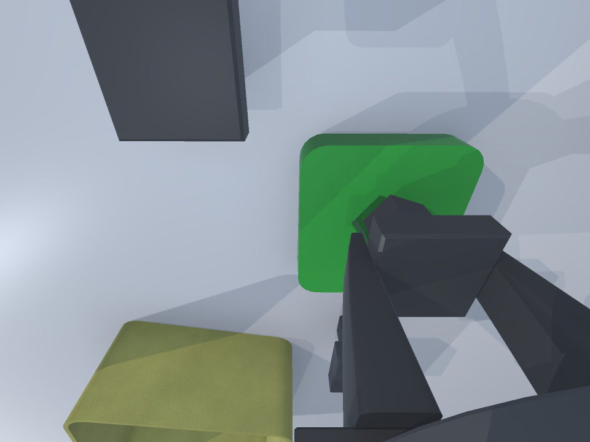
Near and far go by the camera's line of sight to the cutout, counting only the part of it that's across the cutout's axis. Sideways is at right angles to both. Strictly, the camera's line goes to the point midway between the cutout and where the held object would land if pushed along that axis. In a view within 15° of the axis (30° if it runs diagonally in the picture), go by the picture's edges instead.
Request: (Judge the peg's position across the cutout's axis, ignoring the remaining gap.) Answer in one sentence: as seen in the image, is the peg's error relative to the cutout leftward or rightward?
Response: Its error is rightward.

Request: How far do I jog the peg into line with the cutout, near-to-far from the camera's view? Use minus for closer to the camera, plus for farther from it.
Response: +2 mm

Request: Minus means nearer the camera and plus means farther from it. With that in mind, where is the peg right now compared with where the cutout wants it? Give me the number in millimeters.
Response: -2 mm
